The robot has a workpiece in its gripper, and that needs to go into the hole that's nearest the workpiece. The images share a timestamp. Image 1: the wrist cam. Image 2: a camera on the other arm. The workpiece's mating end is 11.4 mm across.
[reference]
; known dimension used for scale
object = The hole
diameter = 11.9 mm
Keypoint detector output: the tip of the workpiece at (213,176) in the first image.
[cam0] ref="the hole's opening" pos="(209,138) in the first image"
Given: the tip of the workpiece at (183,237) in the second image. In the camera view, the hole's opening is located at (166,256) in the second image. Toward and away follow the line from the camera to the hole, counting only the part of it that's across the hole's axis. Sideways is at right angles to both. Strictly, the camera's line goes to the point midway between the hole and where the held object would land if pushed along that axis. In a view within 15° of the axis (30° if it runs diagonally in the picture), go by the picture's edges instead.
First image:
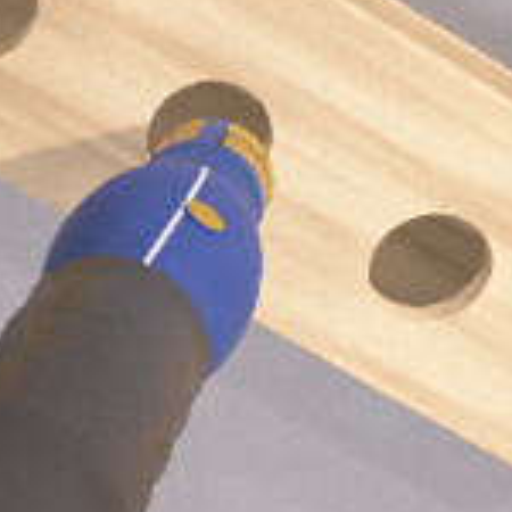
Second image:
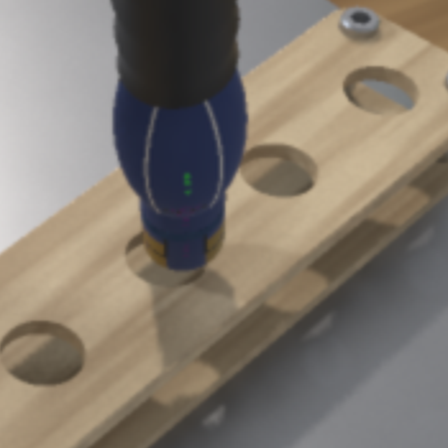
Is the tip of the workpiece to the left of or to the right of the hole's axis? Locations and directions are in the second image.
right
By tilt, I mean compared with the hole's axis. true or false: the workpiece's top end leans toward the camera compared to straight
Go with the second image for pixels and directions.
true
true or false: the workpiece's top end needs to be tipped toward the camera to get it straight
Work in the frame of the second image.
false
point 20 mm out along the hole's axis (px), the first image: (240,235)
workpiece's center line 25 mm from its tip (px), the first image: (158,267)
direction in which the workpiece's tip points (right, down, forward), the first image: [0.34, -0.29, 0.89]
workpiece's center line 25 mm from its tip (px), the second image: (180,137)
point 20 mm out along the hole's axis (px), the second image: (188,149)
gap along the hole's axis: 4.5 mm
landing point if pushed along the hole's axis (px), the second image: (178,259)
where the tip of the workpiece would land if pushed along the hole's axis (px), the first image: (206,156)
